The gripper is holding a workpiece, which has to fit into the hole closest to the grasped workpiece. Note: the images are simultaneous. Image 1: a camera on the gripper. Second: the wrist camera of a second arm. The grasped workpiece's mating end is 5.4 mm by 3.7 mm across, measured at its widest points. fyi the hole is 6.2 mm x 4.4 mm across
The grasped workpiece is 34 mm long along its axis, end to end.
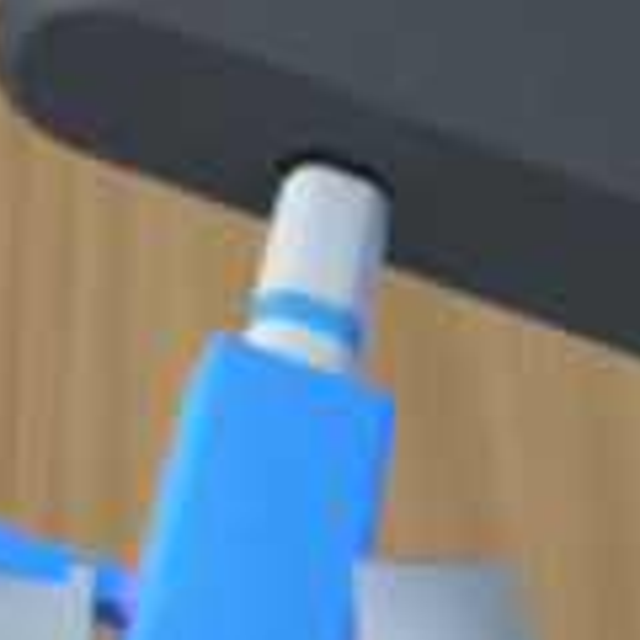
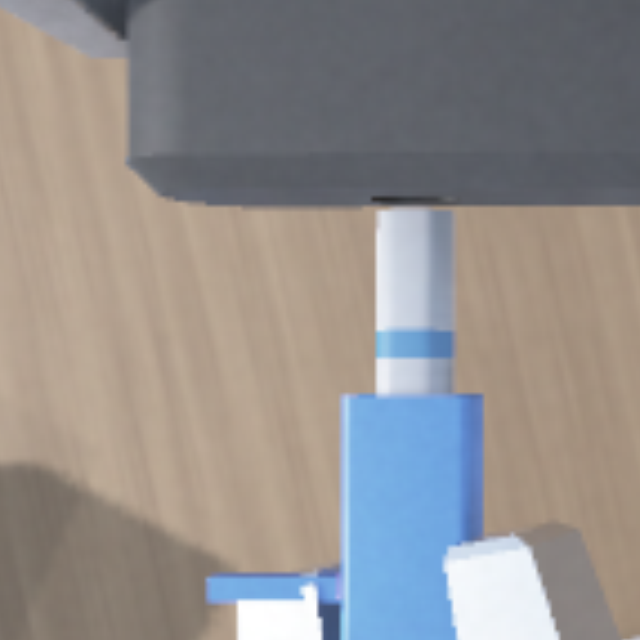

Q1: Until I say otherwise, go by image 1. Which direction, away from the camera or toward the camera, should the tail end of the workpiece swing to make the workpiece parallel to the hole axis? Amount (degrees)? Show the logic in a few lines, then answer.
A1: If it were straight, the workpiece would be seen about 45° from end-on
It's seen about 45° from end-on
Its tail end leans 45 - 45 = 0°
=> 0 degrees
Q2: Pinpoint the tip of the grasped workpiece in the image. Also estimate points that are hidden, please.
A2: [336, 198]
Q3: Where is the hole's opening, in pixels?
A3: [334, 190]
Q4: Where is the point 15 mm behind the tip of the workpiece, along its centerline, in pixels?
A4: [284, 426]
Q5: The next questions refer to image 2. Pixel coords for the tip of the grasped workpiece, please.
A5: [416, 211]
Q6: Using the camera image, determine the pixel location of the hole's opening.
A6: [415, 200]
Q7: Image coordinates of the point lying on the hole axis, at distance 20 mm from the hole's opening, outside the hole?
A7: [413, 479]
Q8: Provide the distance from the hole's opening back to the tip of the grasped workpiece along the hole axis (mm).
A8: 0.9
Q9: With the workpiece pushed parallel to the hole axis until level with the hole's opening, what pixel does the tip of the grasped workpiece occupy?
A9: [416, 199]
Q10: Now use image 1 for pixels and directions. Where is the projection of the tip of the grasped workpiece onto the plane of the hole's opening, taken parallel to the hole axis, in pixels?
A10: [339, 186]
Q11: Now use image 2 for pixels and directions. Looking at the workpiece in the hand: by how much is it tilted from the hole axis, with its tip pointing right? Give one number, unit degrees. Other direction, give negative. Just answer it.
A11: 0
